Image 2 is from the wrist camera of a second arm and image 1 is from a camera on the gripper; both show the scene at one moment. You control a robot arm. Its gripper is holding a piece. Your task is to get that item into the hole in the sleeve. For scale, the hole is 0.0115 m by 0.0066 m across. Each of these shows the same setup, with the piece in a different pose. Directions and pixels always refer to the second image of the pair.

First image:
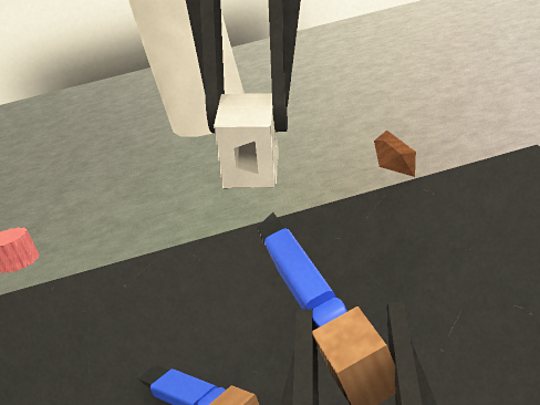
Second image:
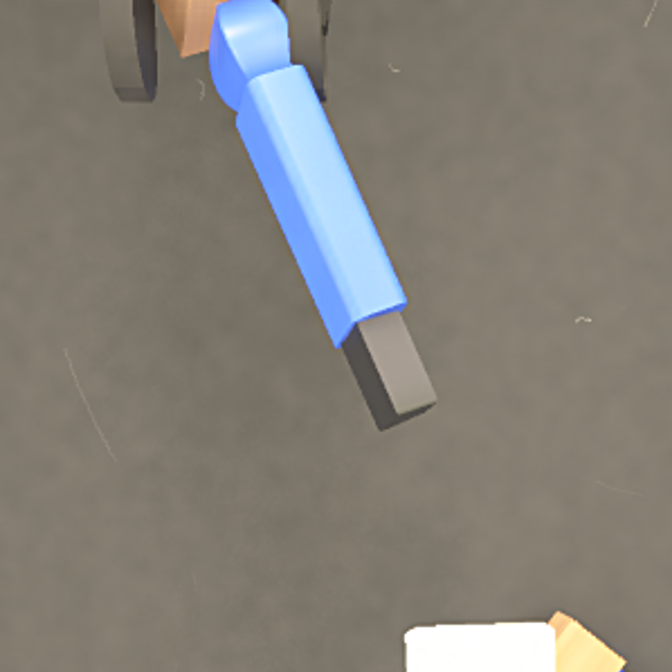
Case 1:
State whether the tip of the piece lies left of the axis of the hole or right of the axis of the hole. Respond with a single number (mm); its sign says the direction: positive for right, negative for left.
-7.5

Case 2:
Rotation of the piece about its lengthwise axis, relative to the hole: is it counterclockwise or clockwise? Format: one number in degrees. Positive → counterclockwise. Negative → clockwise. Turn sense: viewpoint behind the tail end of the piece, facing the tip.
17

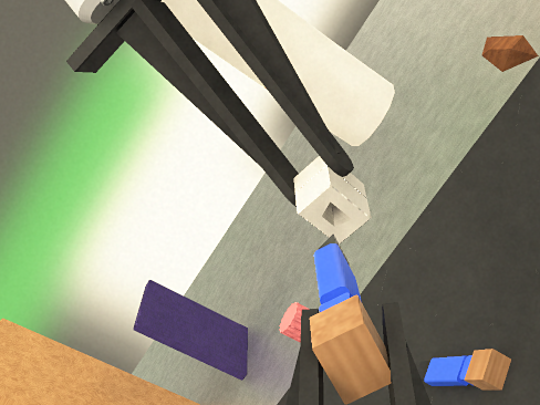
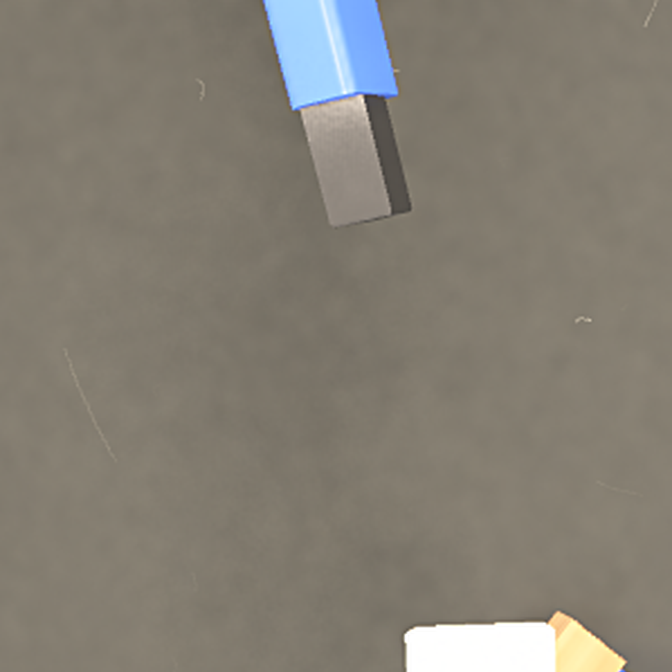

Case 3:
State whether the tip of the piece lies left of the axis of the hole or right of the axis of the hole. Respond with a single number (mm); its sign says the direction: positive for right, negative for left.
-9.9

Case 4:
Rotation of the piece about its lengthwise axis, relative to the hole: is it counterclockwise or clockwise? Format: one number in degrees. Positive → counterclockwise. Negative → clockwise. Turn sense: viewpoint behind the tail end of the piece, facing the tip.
-19
